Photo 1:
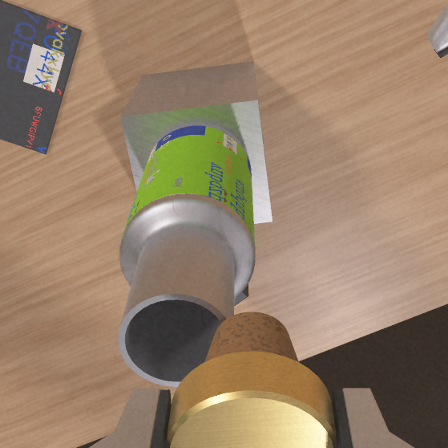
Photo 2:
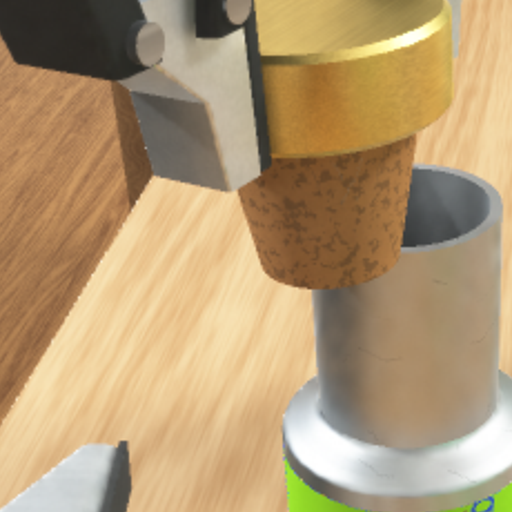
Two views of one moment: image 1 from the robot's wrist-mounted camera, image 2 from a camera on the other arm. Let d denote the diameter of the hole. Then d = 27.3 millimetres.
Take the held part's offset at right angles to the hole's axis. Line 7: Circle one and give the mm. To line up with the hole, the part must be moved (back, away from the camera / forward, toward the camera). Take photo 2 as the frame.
Back, away from the camera, 16.6 mm

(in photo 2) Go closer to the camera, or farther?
Farther.

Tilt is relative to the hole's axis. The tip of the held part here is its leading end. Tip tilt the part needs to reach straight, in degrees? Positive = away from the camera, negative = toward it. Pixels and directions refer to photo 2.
+2.4°

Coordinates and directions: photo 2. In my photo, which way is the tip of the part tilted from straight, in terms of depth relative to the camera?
Toward the camera

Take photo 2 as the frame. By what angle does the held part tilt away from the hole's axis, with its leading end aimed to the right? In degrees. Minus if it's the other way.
1.3
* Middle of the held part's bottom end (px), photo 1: (251, 342)
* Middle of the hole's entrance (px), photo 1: (176, 342)
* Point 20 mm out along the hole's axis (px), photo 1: (168, 398)
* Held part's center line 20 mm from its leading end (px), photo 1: (251, 401)
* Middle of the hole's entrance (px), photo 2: (403, 205)
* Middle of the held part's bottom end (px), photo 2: (330, 256)
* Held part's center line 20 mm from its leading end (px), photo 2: (319, 125)
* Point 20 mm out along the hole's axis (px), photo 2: (400, 82)
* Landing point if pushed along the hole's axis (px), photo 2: (330, 260)
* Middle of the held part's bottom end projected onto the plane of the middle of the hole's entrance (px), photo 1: (251, 340)

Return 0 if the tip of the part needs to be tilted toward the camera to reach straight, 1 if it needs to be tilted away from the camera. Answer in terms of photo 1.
1

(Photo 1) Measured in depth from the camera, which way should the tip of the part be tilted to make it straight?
Away from the camera

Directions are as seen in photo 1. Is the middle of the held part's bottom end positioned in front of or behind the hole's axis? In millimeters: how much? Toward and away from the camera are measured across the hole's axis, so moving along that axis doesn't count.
1.4 mm in front
